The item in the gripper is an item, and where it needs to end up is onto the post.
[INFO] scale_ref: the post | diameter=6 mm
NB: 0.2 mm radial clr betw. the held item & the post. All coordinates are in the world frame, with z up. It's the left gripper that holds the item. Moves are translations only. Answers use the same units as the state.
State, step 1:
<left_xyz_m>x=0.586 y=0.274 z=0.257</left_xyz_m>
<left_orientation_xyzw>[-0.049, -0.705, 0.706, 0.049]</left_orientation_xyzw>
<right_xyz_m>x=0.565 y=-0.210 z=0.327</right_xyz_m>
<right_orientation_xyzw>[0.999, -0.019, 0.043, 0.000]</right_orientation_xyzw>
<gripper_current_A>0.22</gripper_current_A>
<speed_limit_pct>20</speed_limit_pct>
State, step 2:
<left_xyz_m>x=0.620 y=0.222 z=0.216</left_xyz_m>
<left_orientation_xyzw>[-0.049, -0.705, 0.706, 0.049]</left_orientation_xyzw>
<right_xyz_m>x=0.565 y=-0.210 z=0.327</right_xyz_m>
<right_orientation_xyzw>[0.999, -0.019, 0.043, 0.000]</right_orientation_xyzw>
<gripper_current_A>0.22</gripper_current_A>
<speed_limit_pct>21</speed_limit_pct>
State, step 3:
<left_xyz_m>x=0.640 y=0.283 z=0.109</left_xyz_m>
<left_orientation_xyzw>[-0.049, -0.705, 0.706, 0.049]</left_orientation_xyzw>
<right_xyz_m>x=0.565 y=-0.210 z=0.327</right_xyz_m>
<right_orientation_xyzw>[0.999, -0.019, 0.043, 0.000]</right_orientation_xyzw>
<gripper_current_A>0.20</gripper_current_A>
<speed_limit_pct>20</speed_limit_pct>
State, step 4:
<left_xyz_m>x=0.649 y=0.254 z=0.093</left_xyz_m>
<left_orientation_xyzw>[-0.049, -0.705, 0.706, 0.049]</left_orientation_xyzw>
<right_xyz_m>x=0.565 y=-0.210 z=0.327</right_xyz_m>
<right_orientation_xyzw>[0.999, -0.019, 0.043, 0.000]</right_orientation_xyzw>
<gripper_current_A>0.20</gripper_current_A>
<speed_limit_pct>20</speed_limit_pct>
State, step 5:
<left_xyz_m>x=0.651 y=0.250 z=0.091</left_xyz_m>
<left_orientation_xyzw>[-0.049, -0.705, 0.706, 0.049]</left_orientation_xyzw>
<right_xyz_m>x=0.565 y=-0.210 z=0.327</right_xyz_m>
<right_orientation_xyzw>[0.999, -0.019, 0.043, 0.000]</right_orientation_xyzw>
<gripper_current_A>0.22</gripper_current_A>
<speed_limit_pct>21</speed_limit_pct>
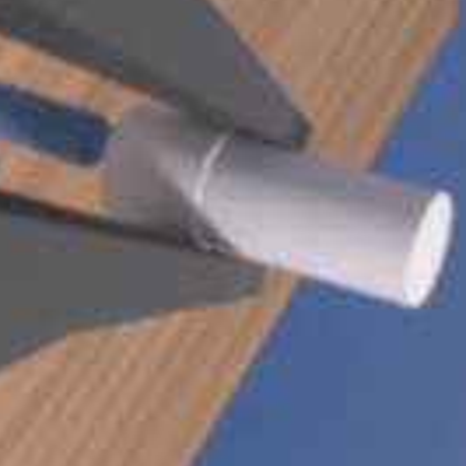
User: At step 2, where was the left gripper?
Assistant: x=0.620 y=0.222 z=0.216
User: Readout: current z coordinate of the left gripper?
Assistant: 0.091 m
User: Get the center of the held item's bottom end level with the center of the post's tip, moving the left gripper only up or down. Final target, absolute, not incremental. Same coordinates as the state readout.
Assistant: x=0.651 y=0.250 z=0.087
